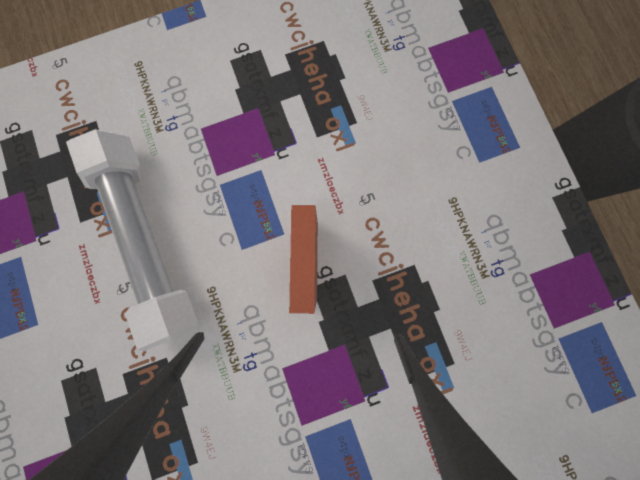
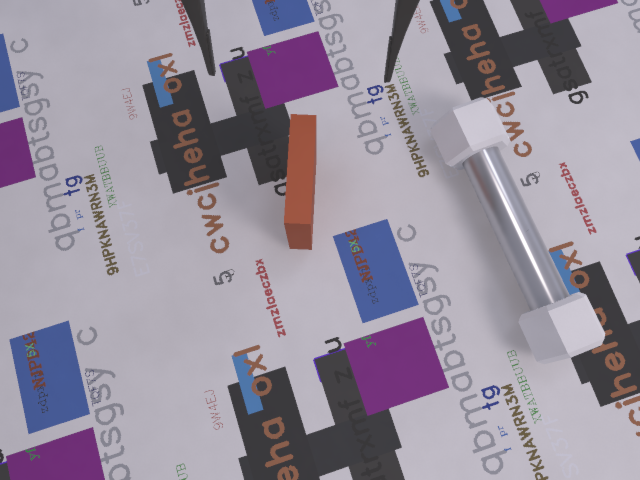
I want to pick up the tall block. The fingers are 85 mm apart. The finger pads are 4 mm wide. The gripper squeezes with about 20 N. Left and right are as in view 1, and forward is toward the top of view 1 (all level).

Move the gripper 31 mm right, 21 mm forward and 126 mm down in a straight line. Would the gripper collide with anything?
Yes.
